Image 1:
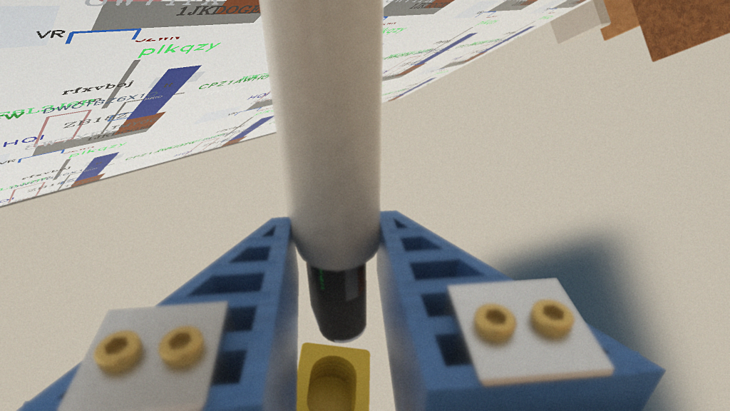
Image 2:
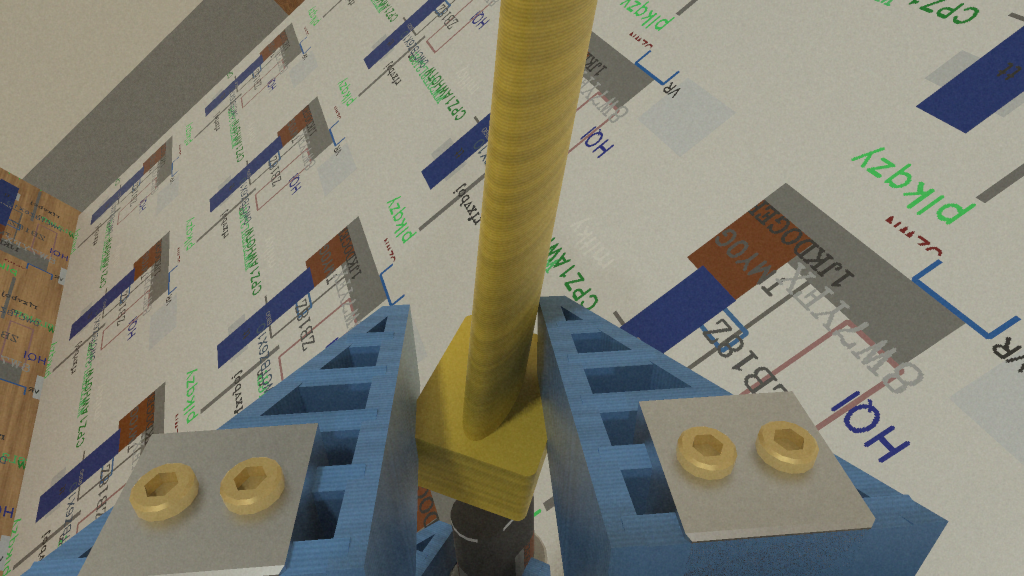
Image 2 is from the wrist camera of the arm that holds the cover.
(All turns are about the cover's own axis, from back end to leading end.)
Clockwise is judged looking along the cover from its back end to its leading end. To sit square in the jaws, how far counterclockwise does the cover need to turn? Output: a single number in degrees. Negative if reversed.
23

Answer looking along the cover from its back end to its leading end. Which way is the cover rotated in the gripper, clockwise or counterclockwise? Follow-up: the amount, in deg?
23 degrees clockwise

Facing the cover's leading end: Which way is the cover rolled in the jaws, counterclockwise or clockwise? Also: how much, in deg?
23 degrees counterclockwise

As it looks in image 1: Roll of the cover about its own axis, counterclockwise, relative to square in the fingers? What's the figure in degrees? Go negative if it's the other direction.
23
